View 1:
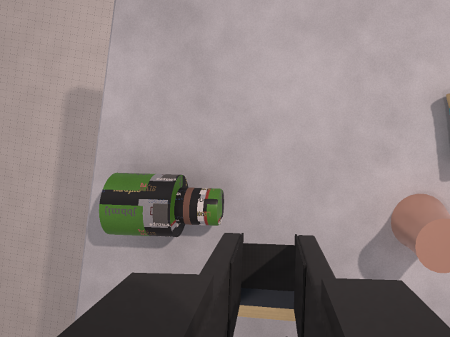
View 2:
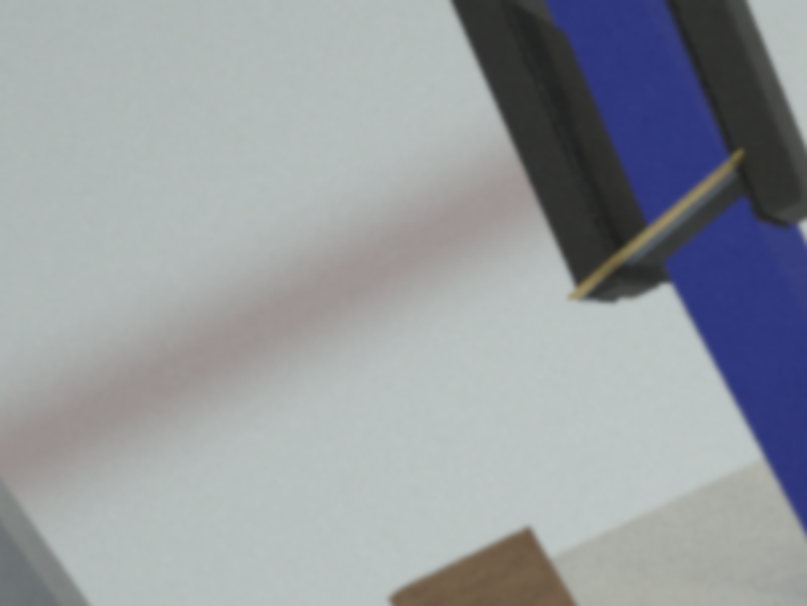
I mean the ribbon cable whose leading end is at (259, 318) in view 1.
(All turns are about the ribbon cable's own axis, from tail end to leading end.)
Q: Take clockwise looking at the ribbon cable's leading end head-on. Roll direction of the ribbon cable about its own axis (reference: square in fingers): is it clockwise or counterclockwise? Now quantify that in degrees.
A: Counterclockwise, 15 deg
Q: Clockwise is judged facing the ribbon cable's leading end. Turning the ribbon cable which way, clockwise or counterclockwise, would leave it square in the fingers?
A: Clockwise
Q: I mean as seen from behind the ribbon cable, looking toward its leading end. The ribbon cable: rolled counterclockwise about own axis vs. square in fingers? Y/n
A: No
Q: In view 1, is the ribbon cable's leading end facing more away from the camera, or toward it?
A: Away
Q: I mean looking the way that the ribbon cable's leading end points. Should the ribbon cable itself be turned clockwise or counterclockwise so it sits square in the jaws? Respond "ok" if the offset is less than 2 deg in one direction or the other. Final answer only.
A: Counterclockwise
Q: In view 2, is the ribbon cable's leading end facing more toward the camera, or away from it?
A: Toward
